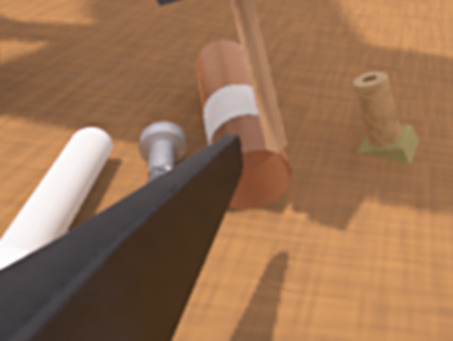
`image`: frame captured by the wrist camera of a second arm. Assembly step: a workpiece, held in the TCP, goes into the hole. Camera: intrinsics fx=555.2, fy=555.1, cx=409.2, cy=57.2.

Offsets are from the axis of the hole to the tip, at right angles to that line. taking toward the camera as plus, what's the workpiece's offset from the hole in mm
+33.2 mm
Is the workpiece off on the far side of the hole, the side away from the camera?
No
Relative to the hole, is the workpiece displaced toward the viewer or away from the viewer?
Toward the viewer
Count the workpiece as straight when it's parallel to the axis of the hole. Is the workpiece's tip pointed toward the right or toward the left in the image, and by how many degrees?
Toward the left, 5°
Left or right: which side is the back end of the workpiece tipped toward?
Right
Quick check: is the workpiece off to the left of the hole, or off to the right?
It's off to the left.
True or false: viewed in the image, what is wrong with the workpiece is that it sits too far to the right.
False
